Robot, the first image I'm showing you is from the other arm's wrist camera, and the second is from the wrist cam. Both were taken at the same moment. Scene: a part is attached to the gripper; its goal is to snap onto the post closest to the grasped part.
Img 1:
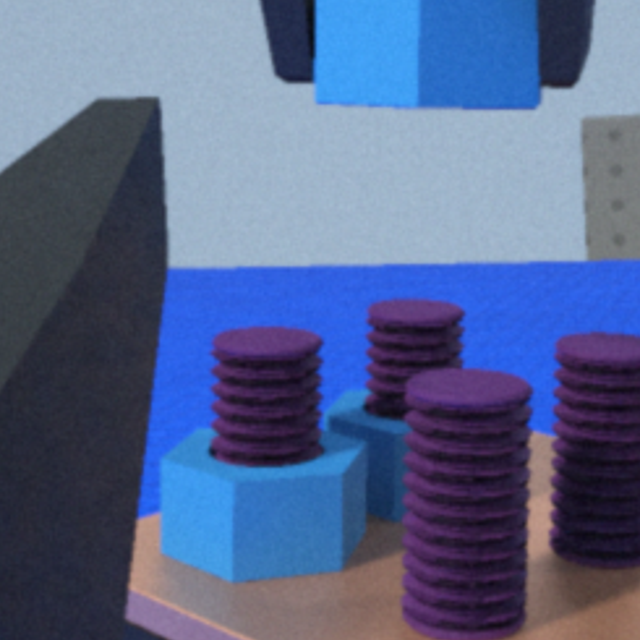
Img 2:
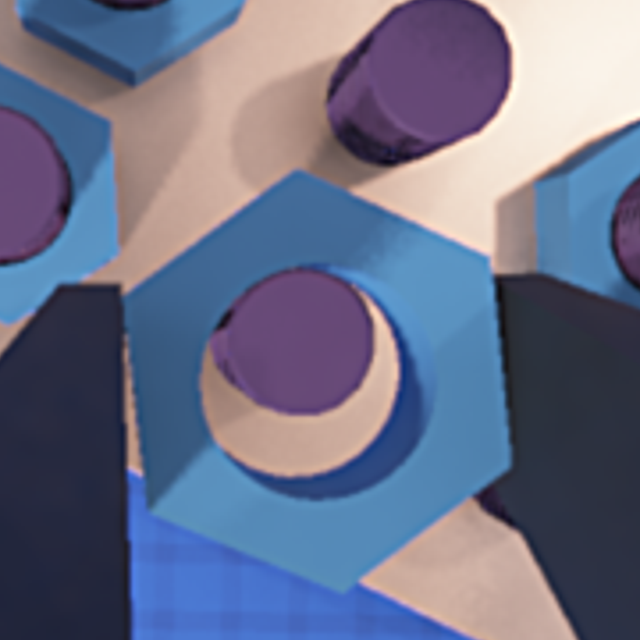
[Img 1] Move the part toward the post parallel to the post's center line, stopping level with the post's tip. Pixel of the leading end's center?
(426, 381)
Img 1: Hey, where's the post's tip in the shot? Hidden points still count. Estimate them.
(469, 382)
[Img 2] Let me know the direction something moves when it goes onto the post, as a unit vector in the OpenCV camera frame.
[-0.10, -0.05, 0.99]
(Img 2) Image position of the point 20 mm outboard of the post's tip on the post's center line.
(325, 348)
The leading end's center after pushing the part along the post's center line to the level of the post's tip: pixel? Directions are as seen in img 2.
(252, 353)
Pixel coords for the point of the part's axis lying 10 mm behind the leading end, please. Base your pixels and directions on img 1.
(433, 37)
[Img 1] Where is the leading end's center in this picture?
(432, 104)
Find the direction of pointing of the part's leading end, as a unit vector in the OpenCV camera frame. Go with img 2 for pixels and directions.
[-0.10, -0.05, 0.99]
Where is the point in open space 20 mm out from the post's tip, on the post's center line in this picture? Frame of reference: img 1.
(472, 252)
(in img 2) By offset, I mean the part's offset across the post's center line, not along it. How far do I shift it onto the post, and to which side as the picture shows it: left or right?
6.4 mm to the right
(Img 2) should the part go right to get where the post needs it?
yes
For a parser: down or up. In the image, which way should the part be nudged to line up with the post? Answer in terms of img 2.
up
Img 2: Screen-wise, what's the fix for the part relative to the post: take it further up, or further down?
Take it further up on the screen.
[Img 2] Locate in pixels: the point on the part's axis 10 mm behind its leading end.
(308, 377)
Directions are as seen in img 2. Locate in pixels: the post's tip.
(302, 342)
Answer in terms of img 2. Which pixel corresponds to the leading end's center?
(294, 371)
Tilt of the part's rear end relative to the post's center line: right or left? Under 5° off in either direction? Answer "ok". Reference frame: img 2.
ok
